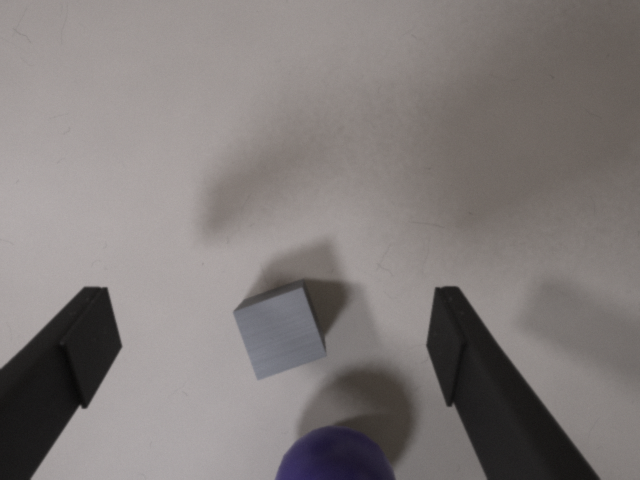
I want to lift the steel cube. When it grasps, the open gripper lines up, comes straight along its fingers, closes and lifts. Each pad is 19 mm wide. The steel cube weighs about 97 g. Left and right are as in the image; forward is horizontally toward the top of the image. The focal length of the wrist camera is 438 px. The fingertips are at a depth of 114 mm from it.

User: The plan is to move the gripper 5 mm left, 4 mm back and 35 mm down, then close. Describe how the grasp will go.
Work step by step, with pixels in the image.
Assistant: Open fingertips: (145, 307) and (386, 307)
Their height above the table: 11 mm
Way in: clear.
The fingers overlap it by 18 mm from their tips.
Width at the pads: 28 mm
Once gripped, the pads press on it head-on.
Weight: about 97 g
Center of mass: (282, 325)
The pads can hold that.
Answer: It's held firmly, and lifts cleanly.
